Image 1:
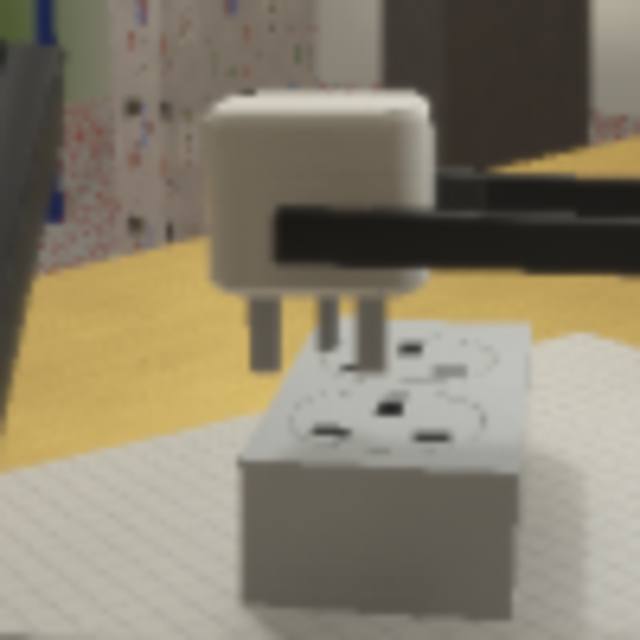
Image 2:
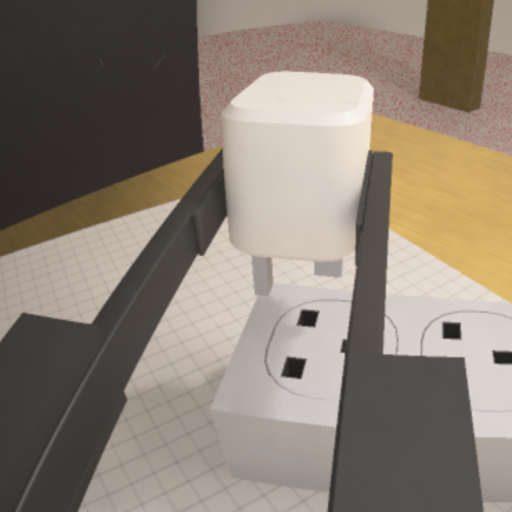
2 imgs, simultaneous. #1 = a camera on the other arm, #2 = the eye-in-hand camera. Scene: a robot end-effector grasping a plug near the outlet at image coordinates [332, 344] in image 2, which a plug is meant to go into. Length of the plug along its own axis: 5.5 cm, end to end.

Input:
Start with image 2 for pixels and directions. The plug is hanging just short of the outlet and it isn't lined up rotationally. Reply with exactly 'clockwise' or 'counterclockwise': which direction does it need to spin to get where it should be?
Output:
clockwise
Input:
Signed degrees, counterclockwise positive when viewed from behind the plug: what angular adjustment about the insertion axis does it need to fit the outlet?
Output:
-2
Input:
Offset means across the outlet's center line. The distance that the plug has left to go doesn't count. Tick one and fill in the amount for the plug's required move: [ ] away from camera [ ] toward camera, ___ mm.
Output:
Toward camera, 14.0 mm
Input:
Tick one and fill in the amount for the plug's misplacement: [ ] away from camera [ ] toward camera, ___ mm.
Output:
Away from camera, 14.0 mm
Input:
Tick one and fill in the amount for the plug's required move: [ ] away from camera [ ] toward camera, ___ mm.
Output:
Toward camera, 14.0 mm
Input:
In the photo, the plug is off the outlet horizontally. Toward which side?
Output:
The left side
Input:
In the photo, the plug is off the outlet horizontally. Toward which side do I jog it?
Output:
The right side
